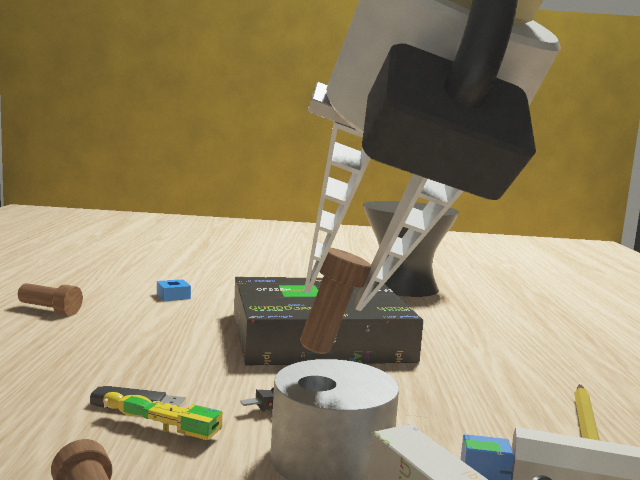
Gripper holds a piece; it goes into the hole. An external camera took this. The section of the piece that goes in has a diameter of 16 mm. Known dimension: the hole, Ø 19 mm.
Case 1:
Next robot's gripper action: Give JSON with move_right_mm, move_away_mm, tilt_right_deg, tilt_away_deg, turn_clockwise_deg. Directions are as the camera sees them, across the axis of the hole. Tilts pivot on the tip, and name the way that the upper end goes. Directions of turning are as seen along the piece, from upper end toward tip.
{"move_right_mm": 2.8, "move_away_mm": -4.8, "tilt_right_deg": -17, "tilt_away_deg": -1, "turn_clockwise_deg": 0}

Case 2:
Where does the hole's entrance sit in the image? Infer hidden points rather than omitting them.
(317, 383)

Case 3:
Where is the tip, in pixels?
(313, 347)

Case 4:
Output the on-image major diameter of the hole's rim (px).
39 px

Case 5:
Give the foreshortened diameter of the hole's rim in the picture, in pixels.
16 px

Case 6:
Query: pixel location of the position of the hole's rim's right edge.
(336, 384)

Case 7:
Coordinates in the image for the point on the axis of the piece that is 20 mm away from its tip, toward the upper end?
(327, 310)

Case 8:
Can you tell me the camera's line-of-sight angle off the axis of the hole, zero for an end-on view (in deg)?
67°

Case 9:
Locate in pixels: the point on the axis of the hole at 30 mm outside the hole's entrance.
(321, 324)

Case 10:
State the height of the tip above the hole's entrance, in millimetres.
16.4 mm

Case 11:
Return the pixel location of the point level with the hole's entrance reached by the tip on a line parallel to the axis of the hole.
(311, 378)
